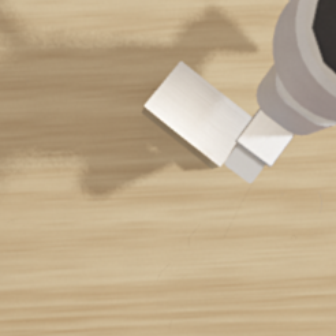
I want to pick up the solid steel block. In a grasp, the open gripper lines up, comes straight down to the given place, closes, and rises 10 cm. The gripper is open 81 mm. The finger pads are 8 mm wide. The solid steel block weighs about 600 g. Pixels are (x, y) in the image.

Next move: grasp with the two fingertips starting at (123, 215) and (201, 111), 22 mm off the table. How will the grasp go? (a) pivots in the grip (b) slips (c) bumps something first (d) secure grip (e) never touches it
c
